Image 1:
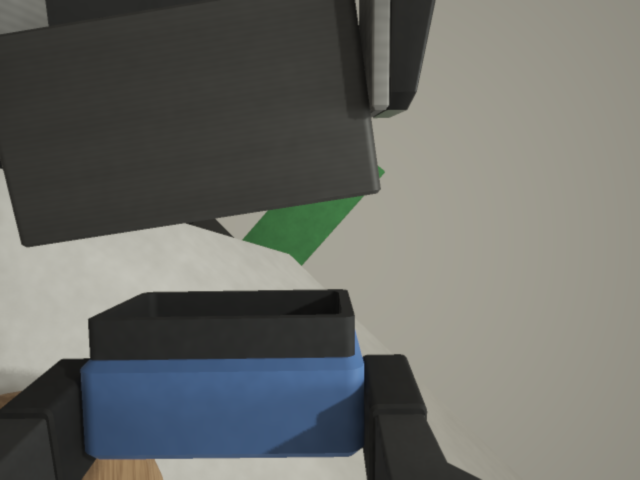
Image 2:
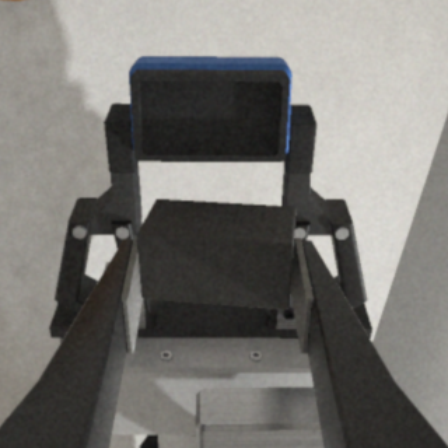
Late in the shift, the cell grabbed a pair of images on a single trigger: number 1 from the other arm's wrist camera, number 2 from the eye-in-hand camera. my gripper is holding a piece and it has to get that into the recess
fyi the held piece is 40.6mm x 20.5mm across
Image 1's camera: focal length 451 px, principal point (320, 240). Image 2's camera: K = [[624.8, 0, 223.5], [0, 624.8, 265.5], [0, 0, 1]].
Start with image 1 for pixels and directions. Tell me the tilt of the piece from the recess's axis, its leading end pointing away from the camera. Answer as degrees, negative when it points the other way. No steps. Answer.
1.8
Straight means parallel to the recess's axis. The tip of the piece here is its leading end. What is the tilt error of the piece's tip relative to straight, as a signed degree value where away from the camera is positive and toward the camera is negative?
+1.8°
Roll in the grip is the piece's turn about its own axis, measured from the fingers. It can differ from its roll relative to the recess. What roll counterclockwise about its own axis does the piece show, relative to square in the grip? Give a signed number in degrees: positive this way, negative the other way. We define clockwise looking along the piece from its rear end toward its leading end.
0.2
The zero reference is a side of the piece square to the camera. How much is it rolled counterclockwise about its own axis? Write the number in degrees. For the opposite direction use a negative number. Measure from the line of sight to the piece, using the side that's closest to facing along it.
-13.3
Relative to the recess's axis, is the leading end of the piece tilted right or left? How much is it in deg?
Right, 8.4°
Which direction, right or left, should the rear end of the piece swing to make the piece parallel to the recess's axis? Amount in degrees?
Right, 8.4°
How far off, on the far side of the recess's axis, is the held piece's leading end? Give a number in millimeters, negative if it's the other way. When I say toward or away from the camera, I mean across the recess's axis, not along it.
-29.5
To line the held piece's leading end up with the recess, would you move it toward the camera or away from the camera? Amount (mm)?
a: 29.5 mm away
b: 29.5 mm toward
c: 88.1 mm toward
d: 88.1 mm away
a
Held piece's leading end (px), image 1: (219, 214)
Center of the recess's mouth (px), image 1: (234, 302)
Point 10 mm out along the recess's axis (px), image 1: (232, 252)
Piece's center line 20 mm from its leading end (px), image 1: (190, 57)
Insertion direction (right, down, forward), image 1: [0.02, 1.00, 0.07]
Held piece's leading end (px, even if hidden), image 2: (224, 233)
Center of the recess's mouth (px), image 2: (210, 119)
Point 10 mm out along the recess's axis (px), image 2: (209, 127)
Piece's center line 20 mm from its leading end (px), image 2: (215, 268)
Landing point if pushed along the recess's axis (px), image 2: (224, 210)
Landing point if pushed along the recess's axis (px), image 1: (223, 348)
